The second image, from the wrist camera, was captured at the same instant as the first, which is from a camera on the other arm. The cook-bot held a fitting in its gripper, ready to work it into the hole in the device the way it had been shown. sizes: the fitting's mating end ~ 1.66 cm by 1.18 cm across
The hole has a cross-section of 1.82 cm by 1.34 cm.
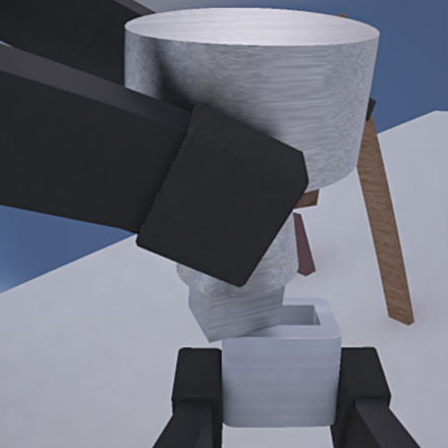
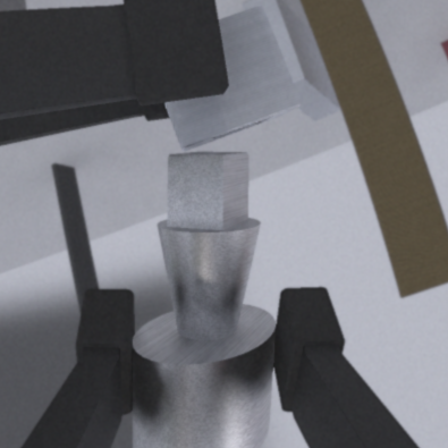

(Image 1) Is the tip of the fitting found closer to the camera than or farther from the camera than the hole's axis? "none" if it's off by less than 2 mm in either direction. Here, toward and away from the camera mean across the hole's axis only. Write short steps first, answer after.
Image 1: tip at [233, 317], hole at [279, 314]
Image 2: tip at [210, 153], hole at [240, 129]
Let g be the gap along the axis, d the offset away from image 1's camera, and s the offset to the right in image 1
s ≈ -10.5 mm
In image 1 it looks -1.0 mm out along the axis: 0.93 g + 0.36 d + 0.01 s = -1.0
In image 2 it looks -7.6 mm across the axis (right is positive): 0.99 d - 0.17 s = -7.6
Solving: g = 2.7 mm, d = -9.5 mm
So: closer
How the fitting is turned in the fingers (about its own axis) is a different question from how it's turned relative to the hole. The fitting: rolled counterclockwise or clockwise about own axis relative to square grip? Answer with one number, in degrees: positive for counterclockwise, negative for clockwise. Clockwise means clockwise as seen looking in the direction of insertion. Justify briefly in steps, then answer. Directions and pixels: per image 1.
Across its tip, its midline runs from [199, 325] to [265, 310]
Square in the fingers, that would run from [197, 315] to [268, 320]
So it's rolled about 25° counterclockwise
So: 25
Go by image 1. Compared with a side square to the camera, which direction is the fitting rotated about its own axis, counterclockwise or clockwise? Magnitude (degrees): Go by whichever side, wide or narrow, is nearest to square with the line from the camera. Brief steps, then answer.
Across its tip, its midline runs from [199, 325] to [265, 310]
Square to the camera, that would run from [197, 314] to [268, 321]
So it's rolled about 28° counterclockwise
So: 28 deg counterclockwise
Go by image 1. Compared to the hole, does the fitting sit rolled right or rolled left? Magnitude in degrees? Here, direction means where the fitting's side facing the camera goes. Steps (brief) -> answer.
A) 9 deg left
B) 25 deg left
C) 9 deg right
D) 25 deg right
Across its tip, its midline runs from [199, 325] to [265, 310]
Matched to the hole, that would run from [197, 315] to [268, 320]
So it's rolled about 25° right
So: D
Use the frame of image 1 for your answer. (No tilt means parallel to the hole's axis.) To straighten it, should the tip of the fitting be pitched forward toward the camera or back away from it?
The tip should be pitched forward toward the camera.
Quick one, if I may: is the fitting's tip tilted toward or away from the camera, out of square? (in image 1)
Away
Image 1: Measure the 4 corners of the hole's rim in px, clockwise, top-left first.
[240, 305], [313, 305], [321, 325], [241, 325]
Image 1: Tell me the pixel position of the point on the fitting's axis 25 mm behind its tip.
[242, 221]
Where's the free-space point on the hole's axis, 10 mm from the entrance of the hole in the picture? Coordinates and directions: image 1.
[280, 274]
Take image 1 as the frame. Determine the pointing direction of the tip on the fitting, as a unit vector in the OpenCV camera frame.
[-0.07, 0.83, 0.55]
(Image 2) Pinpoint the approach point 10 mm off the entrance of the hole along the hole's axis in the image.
[255, 171]
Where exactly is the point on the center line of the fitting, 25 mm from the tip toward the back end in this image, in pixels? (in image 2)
[208, 270]
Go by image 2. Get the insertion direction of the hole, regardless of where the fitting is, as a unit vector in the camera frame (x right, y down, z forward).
[-0.34, -0.94, 0.06]
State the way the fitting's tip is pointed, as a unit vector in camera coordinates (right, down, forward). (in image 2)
[0.00, -1.00, -0.03]
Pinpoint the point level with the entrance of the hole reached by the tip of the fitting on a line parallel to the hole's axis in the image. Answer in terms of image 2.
[205, 140]
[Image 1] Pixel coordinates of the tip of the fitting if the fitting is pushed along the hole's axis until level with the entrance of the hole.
[233, 329]
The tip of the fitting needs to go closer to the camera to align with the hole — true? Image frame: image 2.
no
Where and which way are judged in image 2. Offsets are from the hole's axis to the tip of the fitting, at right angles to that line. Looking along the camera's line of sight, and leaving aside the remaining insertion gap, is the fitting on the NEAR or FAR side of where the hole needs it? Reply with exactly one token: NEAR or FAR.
NEAR
